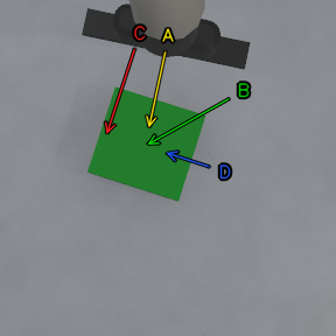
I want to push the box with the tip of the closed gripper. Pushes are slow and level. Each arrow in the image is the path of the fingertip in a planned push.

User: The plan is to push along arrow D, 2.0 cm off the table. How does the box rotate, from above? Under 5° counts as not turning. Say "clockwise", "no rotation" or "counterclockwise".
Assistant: no rotation
